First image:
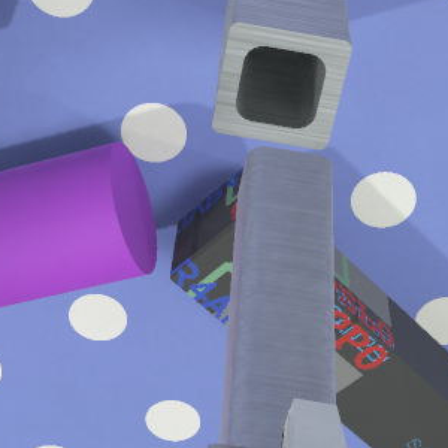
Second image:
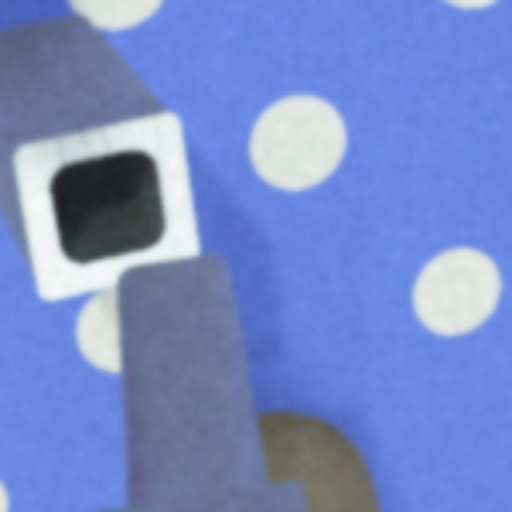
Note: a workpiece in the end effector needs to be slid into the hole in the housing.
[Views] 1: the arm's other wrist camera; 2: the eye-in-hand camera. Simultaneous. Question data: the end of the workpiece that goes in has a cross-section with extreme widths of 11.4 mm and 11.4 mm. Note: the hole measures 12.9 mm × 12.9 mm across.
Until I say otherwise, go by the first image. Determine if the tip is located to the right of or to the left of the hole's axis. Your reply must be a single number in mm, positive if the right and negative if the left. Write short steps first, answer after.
Tip at (284, 183), hole at (280, 88)
Gap along the axis ≈ 30.2 mm
Pushed straight in, it lands at (283, 86)
Its miss has a component of 3.7 px to the right
Scale that way ≈ 6.4 px/mm
Offset = 3.7 / 6.4 = 0.6 mm
=> 0.6
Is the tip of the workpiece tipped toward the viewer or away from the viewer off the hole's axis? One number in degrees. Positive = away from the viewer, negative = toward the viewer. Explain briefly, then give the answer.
Tip at (284, 183)
30 mm back along its center line: (278, 357)
If it were straight, that would be at (284, 318)
The difference has a component of 42.1 px away from the viewer
At about 7.02 px/mm, that's 42.1 / 7.02 = 6.0 mm
Its rear end leans asin(6.0 / 30) = 12° that way, so its tip points toward the viewer
=> -12
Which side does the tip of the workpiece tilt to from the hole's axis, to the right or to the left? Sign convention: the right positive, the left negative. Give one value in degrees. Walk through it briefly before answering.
Tip at (284, 183)
30 mm back along its center line: (278, 357)
If it were straight, that would be at (284, 318)
The difference has a component of 5.6 px to the left
At about 8.93 px/mm, that's 5.6 / 8.93 = 0.6 mm
Its rear end leans asin(0.6 / 30) = 1° that way, so its tip points to the right
=> 1
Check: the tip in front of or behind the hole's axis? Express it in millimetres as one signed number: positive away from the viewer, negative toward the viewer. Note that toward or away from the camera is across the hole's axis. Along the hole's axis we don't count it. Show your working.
The first image: tip at (284, 183), hole at (280, 88)
The second image: tip at (177, 309), hole at (108, 207)
Let g be the gap along the axis, d the offset away from the first image's camera, and s the offset to the right in the first image
s ≈ 0.6 mm
In the first image it looks 12.5 mm out along the axis: 0.42 g + 0.91 d = 12.5
In the second image it looks 12.3 mm out along the axis: 0.39 g - 0.17 d + 0.91 s = 12.3
Solving: g = 30.1 mm, d = -0.1 mm
=> -0.1
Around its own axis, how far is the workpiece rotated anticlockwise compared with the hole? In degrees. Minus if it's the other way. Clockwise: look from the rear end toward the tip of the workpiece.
0
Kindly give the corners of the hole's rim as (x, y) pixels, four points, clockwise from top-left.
(247, 42), (329, 57), (311, 131), (232, 118)
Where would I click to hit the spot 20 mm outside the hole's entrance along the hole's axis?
(279, 148)
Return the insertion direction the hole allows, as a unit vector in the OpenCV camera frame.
[0.06, -0.57, 0.82]
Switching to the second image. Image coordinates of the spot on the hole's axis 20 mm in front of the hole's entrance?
(149, 269)
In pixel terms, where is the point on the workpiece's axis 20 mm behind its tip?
(188, 405)
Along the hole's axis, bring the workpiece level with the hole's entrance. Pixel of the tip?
(112, 210)
